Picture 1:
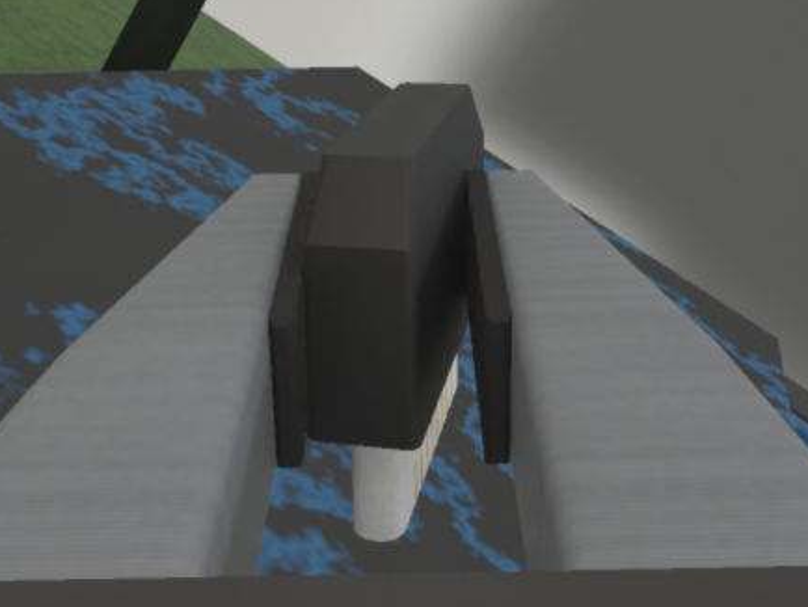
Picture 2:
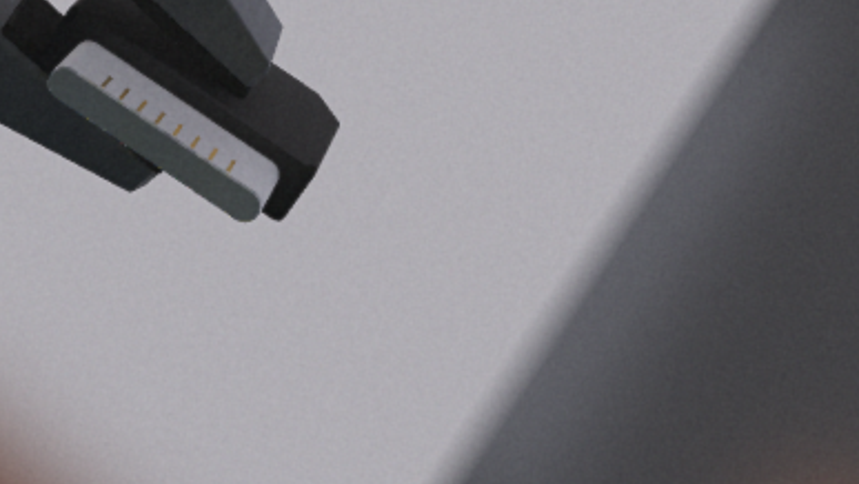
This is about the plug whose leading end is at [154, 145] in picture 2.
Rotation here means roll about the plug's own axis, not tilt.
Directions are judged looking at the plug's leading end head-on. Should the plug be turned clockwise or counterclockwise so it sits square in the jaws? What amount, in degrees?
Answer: Clockwise, 12°

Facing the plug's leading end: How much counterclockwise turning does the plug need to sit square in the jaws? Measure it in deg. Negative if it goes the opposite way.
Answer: -12

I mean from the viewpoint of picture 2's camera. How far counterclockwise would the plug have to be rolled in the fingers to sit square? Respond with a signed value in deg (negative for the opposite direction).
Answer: -12

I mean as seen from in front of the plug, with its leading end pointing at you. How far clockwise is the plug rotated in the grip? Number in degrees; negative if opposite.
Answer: -12
